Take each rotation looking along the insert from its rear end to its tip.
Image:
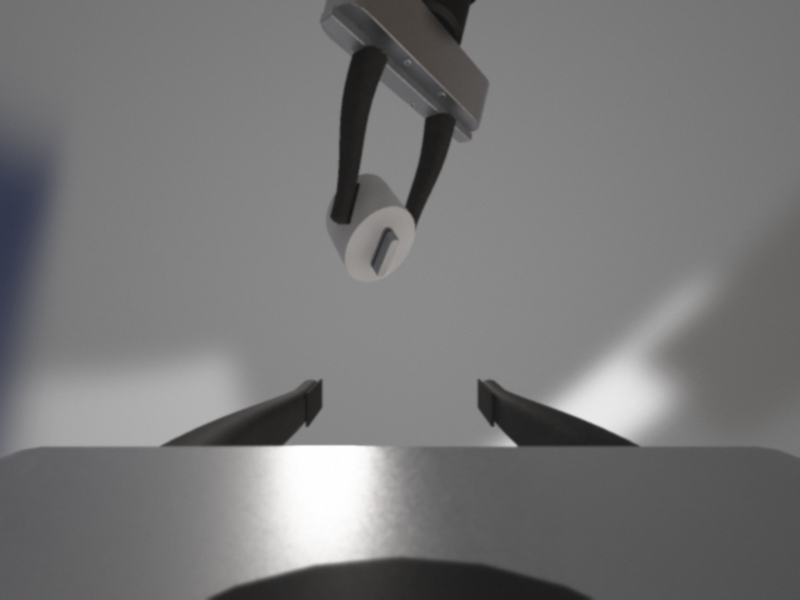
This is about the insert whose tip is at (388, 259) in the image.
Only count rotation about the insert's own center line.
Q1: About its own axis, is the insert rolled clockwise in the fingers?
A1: Yes
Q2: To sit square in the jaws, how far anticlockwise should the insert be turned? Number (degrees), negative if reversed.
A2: 19
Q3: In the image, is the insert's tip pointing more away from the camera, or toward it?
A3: Toward
